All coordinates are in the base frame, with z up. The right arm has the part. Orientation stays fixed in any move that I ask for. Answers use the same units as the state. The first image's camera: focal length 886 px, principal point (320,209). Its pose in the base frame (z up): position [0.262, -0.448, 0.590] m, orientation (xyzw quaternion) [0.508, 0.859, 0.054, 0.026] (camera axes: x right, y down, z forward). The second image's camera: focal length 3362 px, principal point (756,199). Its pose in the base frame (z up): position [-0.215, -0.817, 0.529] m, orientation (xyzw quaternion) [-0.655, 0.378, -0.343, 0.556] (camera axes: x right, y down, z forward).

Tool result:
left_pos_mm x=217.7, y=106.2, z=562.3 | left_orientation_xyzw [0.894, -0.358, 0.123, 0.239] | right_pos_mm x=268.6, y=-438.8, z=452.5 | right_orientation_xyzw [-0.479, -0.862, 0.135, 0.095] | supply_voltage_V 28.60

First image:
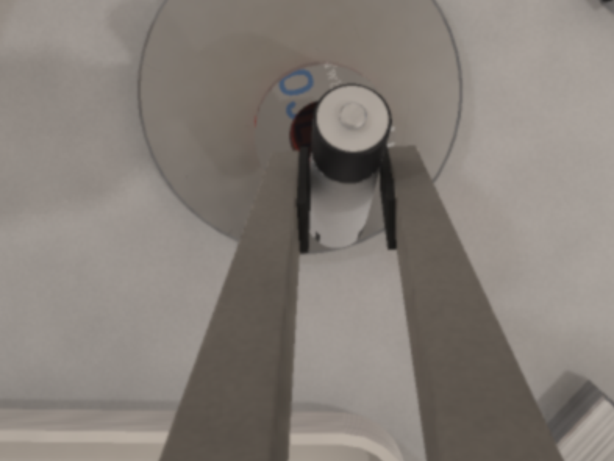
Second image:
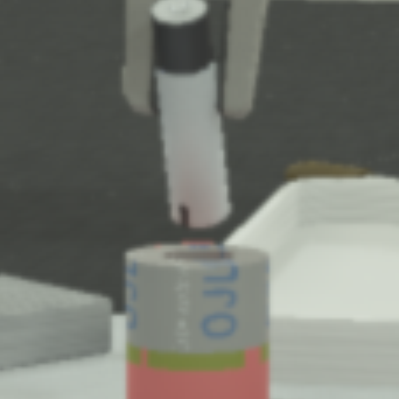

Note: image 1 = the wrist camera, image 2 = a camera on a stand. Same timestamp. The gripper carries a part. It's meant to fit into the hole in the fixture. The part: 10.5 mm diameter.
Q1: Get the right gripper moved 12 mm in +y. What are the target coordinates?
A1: x=268.6, y=-426.8, z=452.5
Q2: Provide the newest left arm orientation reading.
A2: [0.894, -0.358, 0.123, 0.239]
